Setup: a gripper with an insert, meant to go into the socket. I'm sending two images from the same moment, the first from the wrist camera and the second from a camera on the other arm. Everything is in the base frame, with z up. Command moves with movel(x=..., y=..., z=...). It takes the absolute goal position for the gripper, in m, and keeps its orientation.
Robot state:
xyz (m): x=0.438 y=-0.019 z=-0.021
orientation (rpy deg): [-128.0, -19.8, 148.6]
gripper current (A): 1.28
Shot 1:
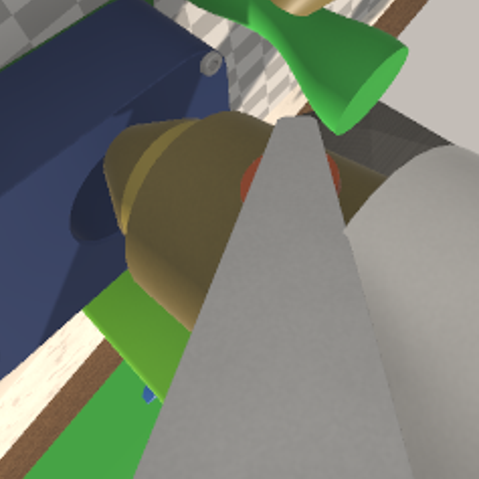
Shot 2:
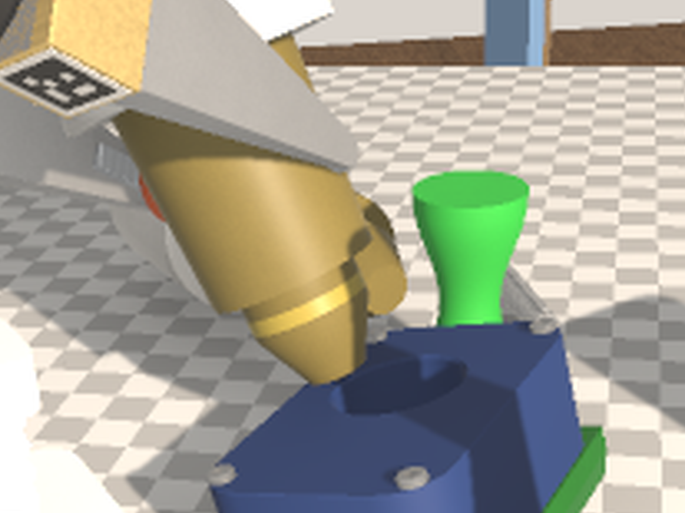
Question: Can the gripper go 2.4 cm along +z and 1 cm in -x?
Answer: movel(x=0.428, y=-0.019, z=0.003)
